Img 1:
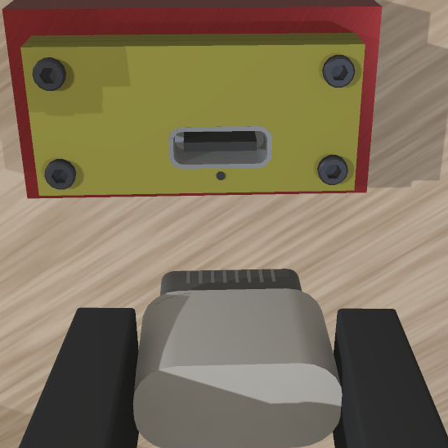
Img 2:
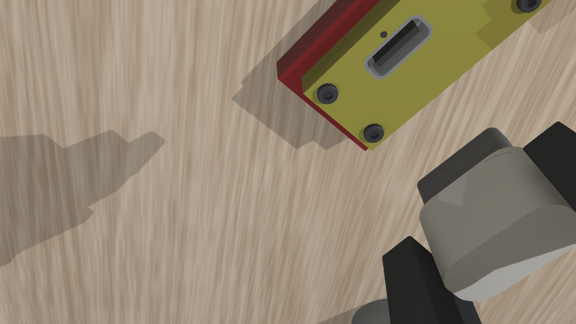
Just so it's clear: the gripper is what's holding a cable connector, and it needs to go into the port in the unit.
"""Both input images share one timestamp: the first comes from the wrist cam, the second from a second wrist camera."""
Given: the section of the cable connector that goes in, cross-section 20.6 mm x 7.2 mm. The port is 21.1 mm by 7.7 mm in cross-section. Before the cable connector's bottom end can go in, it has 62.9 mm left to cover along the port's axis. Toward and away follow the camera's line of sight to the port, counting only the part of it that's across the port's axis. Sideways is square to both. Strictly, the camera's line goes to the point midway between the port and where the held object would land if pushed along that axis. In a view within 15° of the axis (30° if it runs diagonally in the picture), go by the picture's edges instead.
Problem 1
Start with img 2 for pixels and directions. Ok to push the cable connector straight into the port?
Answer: Yes. It's lined up and straight, so push it straight in.
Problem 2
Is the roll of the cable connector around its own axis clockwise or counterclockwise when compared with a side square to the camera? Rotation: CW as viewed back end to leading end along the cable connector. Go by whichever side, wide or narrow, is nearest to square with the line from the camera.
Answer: counterclockwise
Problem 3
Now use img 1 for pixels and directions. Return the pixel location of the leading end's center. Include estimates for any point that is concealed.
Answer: (230, 290)
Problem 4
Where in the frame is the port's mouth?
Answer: (220, 147)
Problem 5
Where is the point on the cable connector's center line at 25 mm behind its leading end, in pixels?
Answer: (237, 395)
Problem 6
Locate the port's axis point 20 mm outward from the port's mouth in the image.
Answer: (223, 181)
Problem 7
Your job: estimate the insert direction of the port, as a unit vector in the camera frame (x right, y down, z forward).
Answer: [-0.05, -0.45, 0.89]
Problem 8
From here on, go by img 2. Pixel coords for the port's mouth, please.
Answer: (397, 48)
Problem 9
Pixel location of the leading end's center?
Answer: (461, 164)
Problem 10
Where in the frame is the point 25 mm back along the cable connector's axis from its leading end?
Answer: (506, 246)
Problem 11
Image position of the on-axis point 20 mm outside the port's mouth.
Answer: (413, 76)
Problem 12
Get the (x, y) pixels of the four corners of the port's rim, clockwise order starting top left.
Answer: (364, 63), (416, 15), (432, 32), (380, 78)
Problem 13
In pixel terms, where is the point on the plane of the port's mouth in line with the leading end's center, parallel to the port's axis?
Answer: (398, 47)
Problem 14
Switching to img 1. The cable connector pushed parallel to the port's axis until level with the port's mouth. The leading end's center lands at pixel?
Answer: (219, 147)
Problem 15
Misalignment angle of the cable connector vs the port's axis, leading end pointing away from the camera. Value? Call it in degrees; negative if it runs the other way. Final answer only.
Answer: -0.3
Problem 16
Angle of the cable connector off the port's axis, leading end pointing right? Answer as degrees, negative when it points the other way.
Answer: 0.2
